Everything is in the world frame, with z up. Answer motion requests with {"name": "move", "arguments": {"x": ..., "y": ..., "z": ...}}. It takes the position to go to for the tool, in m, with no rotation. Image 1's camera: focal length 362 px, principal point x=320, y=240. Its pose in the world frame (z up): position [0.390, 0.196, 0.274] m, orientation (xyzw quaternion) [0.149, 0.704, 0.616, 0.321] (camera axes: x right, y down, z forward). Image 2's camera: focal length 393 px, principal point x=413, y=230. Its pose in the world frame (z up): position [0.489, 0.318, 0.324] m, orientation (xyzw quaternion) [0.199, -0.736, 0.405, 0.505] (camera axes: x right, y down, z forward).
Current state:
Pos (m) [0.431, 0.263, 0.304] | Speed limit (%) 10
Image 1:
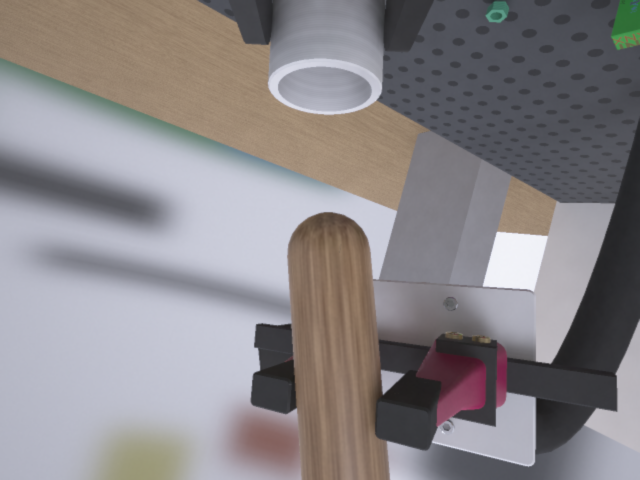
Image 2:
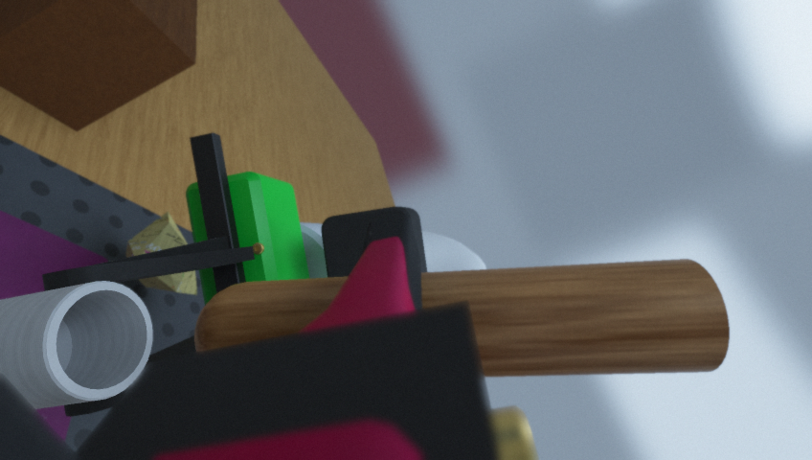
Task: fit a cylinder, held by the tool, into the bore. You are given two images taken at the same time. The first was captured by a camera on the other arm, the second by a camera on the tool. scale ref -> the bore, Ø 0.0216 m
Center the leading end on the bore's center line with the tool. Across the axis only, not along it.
{"name": "move", "arguments": {"x": 0.430, "y": 0.259, "z": 0.304}}
